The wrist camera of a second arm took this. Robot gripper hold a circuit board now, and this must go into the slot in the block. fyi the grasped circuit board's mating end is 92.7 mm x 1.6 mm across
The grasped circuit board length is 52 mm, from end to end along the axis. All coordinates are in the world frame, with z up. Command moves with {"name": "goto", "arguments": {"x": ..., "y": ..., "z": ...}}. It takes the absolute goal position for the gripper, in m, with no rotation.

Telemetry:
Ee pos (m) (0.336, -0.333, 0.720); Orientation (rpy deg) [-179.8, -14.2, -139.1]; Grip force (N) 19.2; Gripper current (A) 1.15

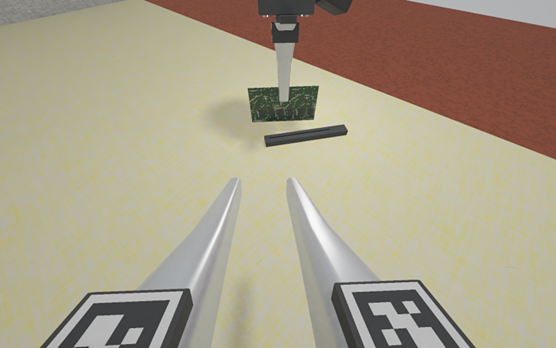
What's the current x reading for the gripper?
0.336 m
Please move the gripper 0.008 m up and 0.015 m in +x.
{"name": "goto", "arguments": {"x": 0.351, "y": -0.333, "z": 0.728}}
